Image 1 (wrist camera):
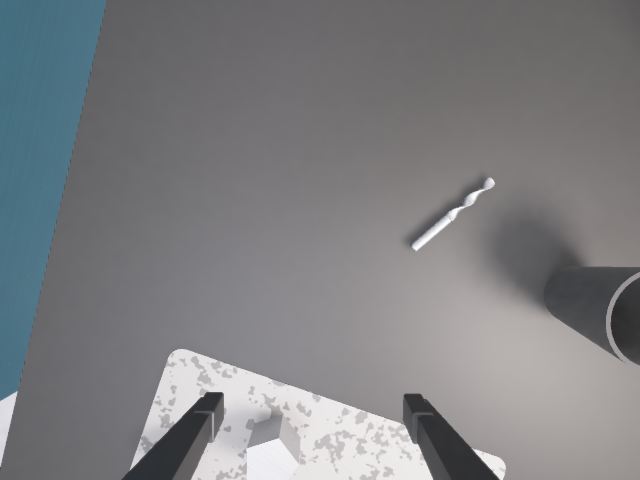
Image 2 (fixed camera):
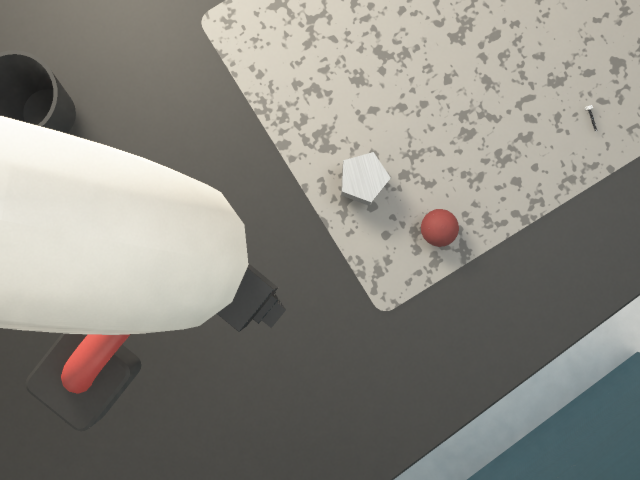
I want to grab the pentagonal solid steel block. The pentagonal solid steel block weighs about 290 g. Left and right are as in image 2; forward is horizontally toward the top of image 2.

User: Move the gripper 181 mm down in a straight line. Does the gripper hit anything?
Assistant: Yes
